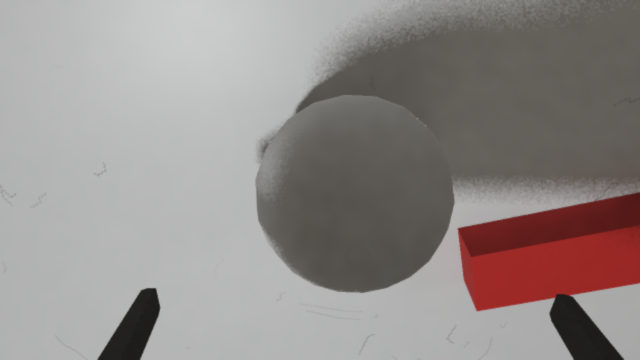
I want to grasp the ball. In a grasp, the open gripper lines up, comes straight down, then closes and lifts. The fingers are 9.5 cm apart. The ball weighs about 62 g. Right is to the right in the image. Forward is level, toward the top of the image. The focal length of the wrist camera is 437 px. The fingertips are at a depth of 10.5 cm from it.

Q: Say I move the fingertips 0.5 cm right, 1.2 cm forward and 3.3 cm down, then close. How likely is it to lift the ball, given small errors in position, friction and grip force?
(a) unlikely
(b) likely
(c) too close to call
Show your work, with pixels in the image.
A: Open fingertips: (203, 187) and (528, 192)
Their height above the table: 3.2 cm
Way in: clear.
The fingers overlap it by 2.6 cm from their tips.
Width at the pads: 5.7 cm
Once gripped, the pads press on it about 10° from head-on.
Weight: about 62 g
Center of mass: (353, 193), 0.3 cm horizontally from the middle of where it's gripped
The pads can hold that.
Answer: b
